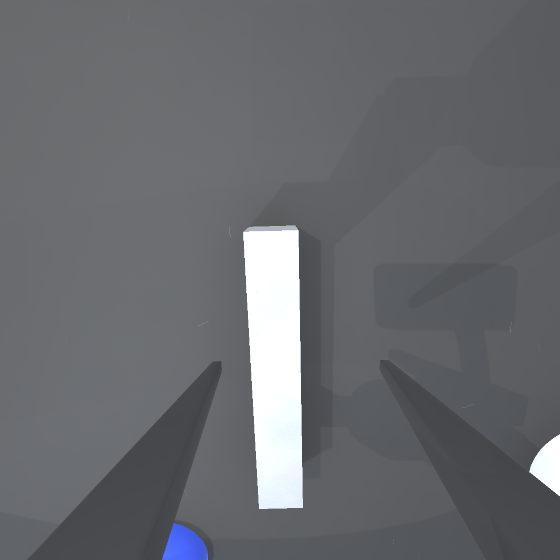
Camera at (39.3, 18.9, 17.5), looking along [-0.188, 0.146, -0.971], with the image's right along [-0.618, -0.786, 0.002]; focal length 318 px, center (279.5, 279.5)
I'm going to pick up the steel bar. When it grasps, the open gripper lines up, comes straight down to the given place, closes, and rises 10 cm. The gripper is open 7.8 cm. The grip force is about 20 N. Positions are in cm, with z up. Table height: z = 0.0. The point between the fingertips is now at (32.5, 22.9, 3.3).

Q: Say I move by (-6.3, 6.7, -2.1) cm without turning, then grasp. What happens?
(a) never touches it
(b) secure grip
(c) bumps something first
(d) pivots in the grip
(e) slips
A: d

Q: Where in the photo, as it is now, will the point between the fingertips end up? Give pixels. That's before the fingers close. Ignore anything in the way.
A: (274, 480)

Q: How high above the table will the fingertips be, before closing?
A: 1.2 cm

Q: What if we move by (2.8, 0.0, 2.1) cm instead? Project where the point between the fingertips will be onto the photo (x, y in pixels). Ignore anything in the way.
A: (262, 341)

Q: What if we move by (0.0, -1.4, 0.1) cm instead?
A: (324, 349)

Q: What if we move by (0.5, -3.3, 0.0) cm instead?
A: (349, 317)

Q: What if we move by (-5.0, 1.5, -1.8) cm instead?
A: (330, 425)

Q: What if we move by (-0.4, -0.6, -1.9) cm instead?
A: (311, 345)

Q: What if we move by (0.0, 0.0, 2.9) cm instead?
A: (305, 400)
